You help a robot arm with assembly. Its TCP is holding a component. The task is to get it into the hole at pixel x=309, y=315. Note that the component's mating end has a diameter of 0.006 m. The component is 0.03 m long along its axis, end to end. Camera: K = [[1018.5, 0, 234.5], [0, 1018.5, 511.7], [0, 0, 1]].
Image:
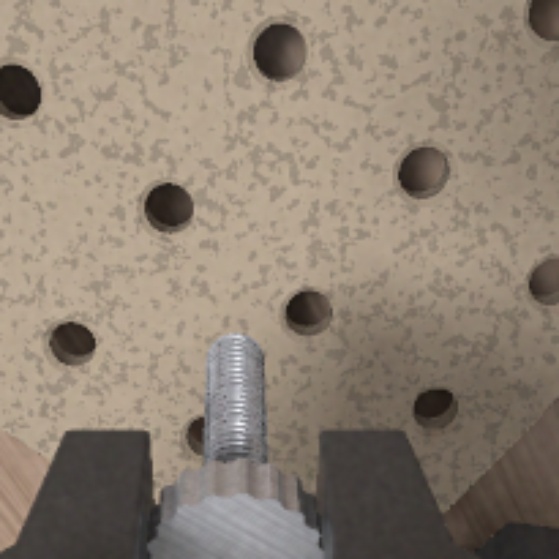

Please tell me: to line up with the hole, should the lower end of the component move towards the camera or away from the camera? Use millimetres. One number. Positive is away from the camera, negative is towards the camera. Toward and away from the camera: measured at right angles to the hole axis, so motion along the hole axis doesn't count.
14
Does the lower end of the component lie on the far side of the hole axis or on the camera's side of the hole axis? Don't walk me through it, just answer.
camera's side
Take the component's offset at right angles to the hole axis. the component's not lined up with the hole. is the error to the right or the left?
to the left
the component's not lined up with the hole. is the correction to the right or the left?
to the right
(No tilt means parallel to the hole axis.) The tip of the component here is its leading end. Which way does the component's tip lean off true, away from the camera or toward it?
Toward
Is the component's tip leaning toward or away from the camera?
It's leaning toward the camera.
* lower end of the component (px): [235, 356]
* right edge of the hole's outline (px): [333, 313]
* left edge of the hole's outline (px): [285, 317]
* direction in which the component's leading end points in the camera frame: [0.00, -0.66, 0.75]
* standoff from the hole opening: 52 mm
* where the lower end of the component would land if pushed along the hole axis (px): [239, 231]
